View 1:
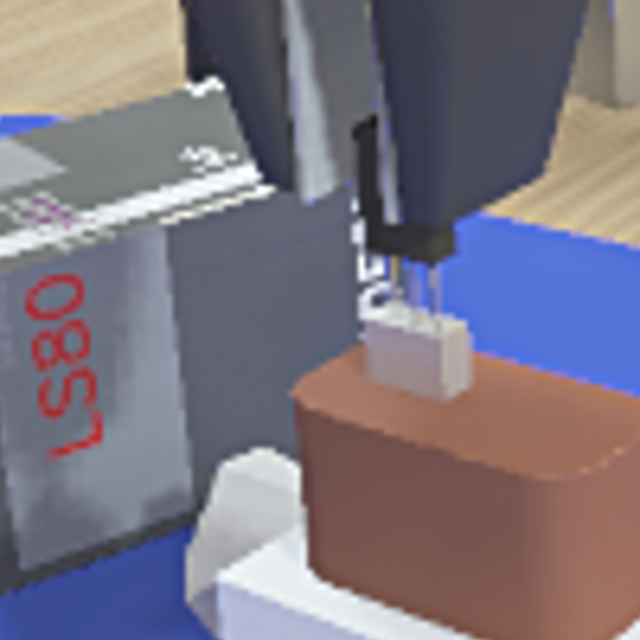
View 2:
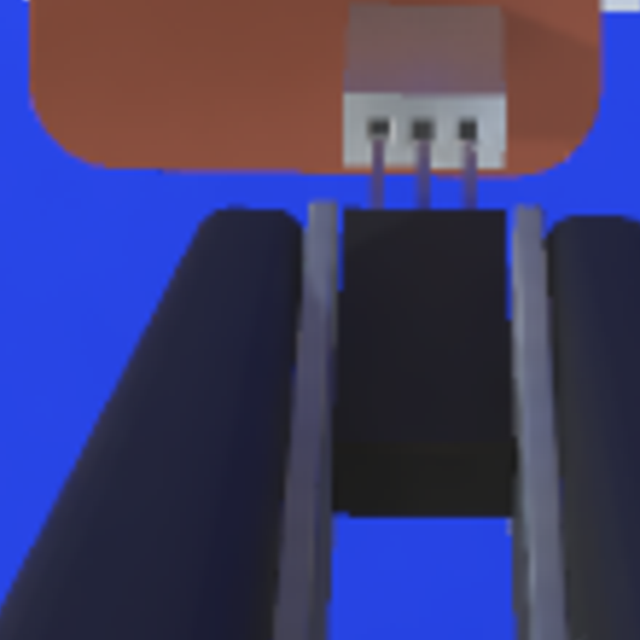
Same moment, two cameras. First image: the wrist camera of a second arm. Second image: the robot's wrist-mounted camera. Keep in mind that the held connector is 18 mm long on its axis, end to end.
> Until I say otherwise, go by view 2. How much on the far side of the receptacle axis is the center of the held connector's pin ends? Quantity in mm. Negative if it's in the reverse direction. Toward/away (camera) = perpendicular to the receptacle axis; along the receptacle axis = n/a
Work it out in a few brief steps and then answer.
View 2: leading end at (423, 145), receptacle at (423, 131)
View 1: leading end at (414, 309), receptacle at (415, 319)
Let g be the gap along the axis, d the offset away from view 2's camera, and s the offset to the right in view 2
s ≈ 0.0 mm
In view 2 it looks 0.6 mm out along the axis: 0.65 g + 0.76 d = 0.6
In view 1 it looks 1.0 mm out along the axis: 0.91 g + 0.31 d + 0.27 s = 1.0
Solving: g = 1.2 mm, d = -0.2 mm
=> -0.2
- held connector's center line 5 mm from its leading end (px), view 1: (410, 260)
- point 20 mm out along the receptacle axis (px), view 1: (402, 121)
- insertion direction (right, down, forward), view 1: [0.08, 0.95, 0.29]
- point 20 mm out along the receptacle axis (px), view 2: (419, 497)
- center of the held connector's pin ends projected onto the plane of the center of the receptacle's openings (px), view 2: (423, 128)
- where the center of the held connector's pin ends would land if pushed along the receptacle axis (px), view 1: (414, 320)
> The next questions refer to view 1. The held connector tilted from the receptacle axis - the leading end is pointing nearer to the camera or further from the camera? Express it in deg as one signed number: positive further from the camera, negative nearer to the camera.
0
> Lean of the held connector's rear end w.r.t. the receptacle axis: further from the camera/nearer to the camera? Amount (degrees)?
0 deg
